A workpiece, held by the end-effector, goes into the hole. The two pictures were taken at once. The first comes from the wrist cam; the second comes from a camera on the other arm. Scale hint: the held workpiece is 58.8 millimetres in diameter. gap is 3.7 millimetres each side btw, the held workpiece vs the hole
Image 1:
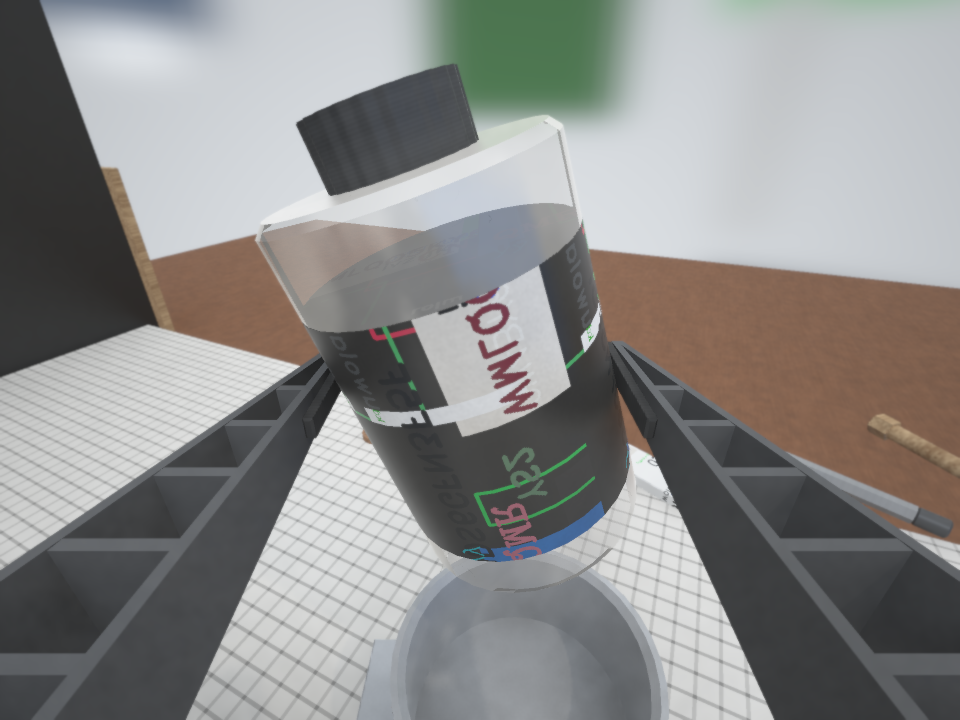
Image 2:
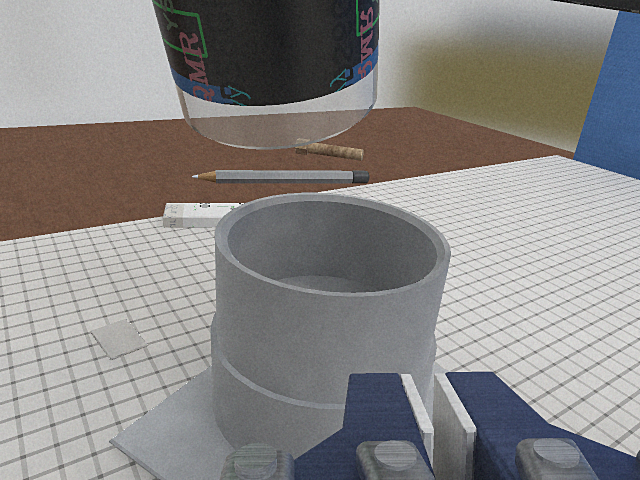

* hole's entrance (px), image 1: (526, 657)
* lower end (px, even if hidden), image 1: (527, 495)
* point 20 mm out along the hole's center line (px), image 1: (529, 612)
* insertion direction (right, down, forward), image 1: [0.00, 0.88, 0.47]
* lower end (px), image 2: (280, 101)
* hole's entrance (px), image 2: (333, 233)
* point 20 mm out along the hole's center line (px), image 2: (338, 173)
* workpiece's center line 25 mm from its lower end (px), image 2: (270, 16)
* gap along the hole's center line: 37.4 mm
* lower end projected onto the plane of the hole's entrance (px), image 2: (276, 214)
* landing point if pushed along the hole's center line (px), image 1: (522, 582)

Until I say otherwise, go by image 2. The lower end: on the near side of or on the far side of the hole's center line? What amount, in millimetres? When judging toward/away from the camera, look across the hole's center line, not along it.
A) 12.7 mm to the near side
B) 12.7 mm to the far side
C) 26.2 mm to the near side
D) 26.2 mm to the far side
B

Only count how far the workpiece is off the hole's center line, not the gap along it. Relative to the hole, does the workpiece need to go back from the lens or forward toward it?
Forward toward the lens, 12.7 mm.

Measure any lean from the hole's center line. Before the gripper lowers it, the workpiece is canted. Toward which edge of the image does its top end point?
Left

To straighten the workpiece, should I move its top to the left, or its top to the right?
Top to the right

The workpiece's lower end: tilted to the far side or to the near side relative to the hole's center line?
far side

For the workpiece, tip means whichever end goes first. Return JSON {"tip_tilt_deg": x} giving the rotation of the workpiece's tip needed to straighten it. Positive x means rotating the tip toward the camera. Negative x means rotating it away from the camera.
{"tip_tilt_deg": 16}

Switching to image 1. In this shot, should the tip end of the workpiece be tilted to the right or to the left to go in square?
It should be tilted to the left.

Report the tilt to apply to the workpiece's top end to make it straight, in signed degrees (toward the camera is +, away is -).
-5°

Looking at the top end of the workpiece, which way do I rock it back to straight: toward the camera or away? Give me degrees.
Away from the camera, 5°
